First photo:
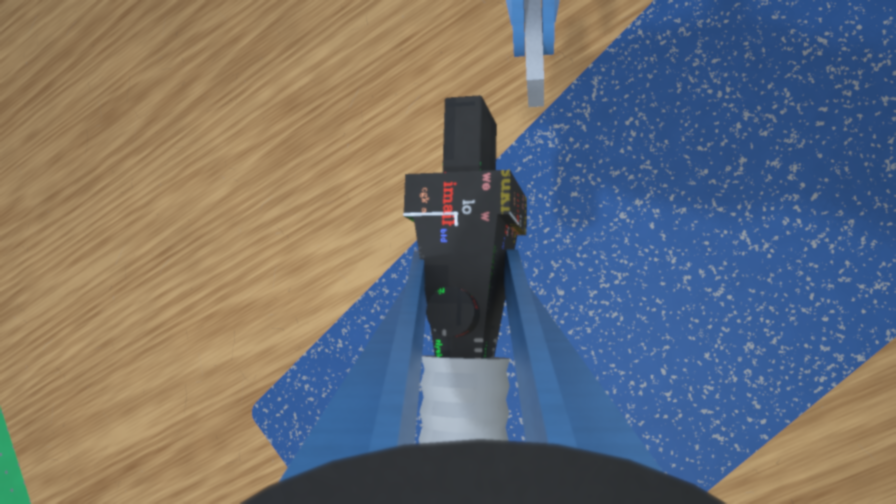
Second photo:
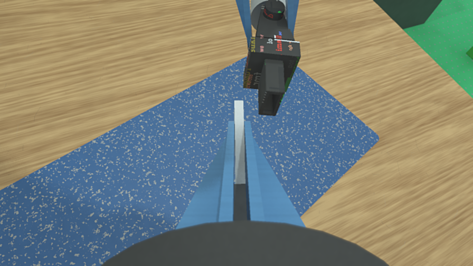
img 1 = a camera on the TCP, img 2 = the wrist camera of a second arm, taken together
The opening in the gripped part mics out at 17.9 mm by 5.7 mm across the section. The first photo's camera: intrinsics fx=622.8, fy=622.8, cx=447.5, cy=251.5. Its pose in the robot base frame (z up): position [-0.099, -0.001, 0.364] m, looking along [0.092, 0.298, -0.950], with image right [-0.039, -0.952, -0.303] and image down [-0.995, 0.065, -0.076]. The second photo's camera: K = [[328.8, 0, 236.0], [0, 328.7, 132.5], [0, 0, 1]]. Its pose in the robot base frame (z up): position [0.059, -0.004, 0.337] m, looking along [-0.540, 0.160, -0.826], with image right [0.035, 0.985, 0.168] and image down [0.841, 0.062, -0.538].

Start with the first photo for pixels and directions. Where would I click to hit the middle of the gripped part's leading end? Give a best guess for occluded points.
(472, 111)
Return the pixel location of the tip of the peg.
(535, 93)
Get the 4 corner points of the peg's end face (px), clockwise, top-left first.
(526, 80), (544, 78), (544, 106), (528, 107)
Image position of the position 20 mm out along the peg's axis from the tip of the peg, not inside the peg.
(538, 165)
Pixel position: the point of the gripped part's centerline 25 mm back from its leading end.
(469, 202)
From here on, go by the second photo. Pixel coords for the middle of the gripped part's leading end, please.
(271, 104)
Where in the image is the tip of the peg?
(238, 109)
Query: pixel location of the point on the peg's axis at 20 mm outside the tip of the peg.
(237, 77)
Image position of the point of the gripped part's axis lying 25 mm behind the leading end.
(269, 67)
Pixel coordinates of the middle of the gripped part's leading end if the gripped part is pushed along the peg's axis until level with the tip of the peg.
(271, 109)
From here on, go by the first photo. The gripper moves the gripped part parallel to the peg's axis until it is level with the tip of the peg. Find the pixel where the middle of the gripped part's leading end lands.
(472, 100)
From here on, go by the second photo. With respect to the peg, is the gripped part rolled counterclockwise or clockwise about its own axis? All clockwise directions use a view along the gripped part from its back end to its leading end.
Counterclockwise
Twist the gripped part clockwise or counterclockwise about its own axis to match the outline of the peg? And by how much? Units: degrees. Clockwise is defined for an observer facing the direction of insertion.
6° clockwise
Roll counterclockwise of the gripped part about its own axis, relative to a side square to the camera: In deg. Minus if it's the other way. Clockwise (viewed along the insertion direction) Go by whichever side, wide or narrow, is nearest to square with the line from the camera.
13
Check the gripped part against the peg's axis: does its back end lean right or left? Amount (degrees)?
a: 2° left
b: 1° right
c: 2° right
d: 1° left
c
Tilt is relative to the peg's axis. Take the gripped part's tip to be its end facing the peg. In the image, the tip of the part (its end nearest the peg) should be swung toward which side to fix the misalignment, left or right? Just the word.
right
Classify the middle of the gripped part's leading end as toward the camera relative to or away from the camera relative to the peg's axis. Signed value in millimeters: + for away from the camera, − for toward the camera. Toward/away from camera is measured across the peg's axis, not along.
2.5
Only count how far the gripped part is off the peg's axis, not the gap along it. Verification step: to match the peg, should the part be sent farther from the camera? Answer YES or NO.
NO
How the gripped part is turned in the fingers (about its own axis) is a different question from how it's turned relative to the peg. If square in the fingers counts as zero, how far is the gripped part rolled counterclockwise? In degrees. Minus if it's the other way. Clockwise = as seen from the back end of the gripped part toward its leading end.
13
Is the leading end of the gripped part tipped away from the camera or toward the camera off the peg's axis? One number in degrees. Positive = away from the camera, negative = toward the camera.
-3
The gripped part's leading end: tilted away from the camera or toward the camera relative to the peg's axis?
Toward
